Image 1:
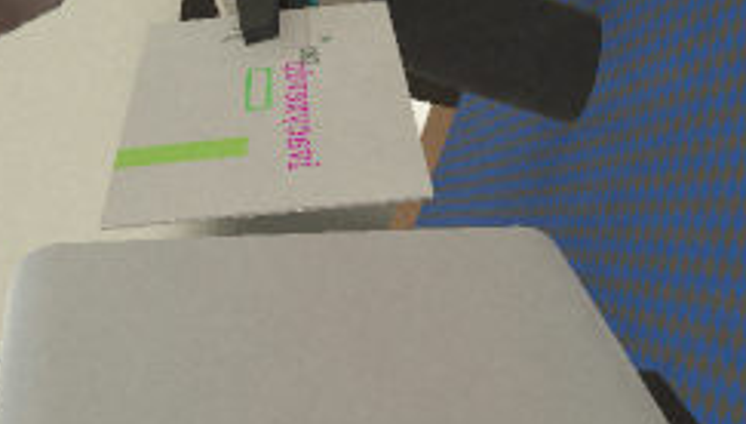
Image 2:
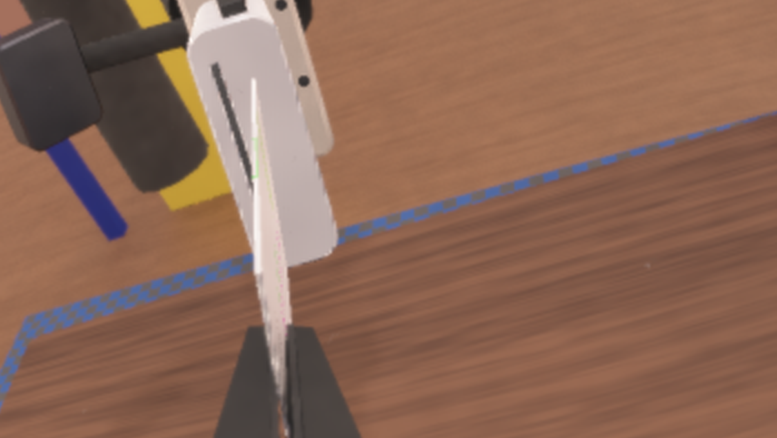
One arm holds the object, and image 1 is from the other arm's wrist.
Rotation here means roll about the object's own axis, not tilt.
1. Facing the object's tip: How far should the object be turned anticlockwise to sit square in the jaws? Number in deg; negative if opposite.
11
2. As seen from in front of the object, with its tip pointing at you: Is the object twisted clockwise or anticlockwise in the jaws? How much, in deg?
Clockwise, 11°
